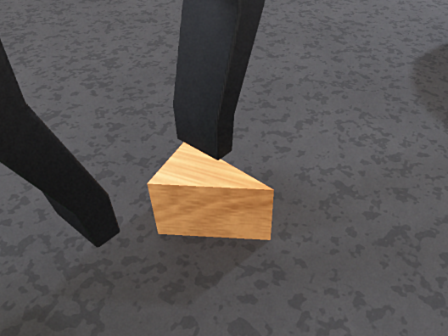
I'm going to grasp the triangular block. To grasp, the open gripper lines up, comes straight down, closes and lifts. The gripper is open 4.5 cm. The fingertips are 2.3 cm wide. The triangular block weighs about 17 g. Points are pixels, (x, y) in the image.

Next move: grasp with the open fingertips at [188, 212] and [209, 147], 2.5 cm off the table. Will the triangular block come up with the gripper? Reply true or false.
true
